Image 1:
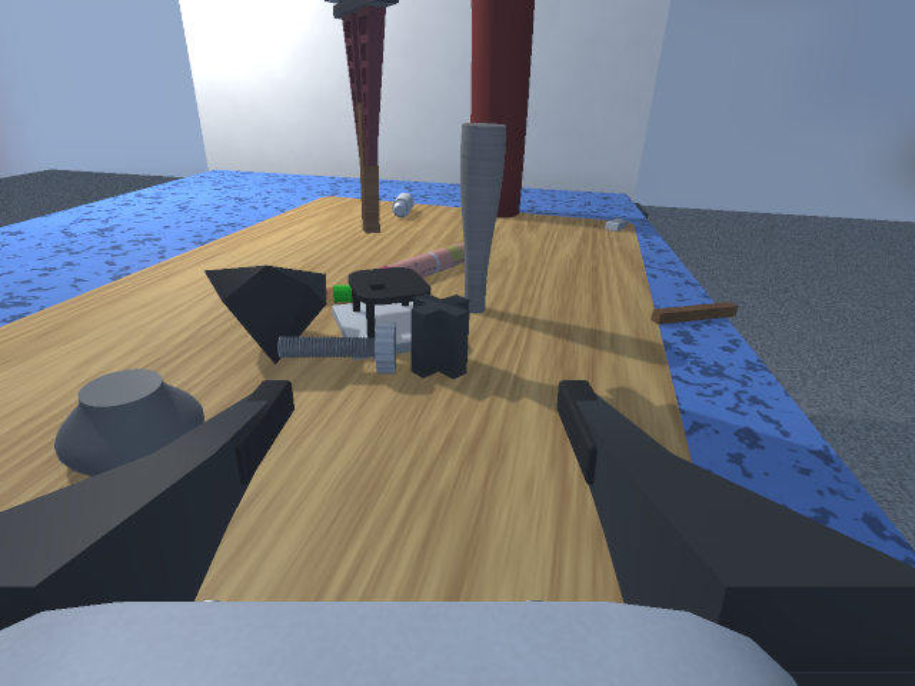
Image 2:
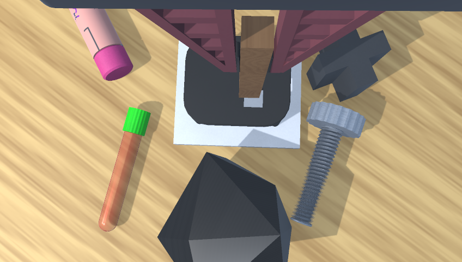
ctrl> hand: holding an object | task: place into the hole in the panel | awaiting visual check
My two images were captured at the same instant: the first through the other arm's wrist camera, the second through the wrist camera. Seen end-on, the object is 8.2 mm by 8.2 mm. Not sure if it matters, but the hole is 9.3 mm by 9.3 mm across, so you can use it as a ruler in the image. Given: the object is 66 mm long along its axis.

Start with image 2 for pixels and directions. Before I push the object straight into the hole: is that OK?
Not yet. Move the object 2 mm to the right and 2 mm toward the top of the picture. Then slide it straight in.
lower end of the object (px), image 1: (371, 231)
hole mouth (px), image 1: (378, 287)
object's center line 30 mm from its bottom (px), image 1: (369, 176)
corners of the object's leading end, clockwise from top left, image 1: (362, 229), (376, 228), (380, 232), (365, 233)
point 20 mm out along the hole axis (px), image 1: (377, 254)
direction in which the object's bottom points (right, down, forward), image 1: [-0.04, 0.88, 0.48]
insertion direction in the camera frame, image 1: [-0.03, 0.89, 0.46]
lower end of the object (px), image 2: (249, 87)
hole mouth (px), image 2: (253, 97)
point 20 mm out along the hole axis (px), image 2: (254, 89)
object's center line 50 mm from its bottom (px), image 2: (254, 50)
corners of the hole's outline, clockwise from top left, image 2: (244, 87), (263, 88), (262, 107), (243, 106)
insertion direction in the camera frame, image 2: [0.03, 0.11, 0.99]
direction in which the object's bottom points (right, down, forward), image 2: [0.01, 0.11, 0.99]
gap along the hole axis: 33 mm
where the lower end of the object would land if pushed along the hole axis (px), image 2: (248, 102)
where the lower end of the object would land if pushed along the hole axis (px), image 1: (373, 286)
